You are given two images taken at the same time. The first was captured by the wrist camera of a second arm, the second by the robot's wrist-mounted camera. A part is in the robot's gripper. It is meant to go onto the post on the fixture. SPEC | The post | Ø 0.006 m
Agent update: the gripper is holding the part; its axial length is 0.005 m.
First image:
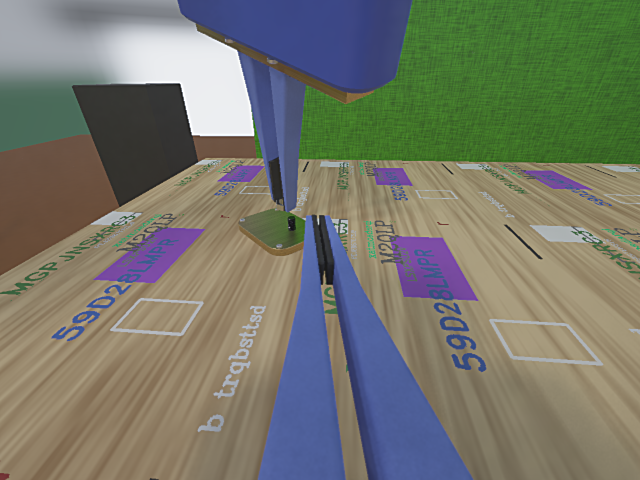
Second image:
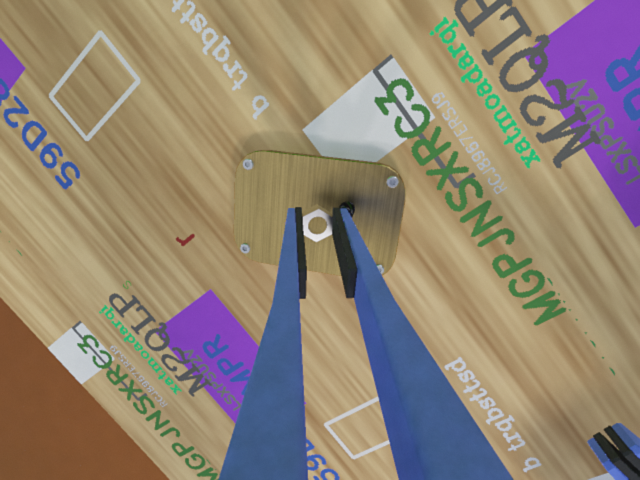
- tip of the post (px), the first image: (291, 217)
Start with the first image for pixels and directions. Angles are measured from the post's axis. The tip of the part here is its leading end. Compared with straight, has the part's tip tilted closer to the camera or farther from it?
Farther from the camera.
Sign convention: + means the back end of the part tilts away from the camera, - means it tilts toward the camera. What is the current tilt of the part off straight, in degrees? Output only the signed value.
-19
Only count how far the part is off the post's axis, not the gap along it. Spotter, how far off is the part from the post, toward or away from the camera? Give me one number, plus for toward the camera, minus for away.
-6.3 mm
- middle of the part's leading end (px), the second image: (315, 220)
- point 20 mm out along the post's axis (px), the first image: (289, 191)
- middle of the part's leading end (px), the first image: (282, 206)
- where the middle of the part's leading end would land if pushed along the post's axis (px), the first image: (283, 214)
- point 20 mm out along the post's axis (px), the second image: (334, 230)
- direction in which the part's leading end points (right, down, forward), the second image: [-0.13, -0.40, 0.91]
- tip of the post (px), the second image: (343, 215)
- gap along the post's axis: 6.3 mm
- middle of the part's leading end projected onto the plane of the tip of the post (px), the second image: (319, 215)
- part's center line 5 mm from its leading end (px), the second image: (317, 225)
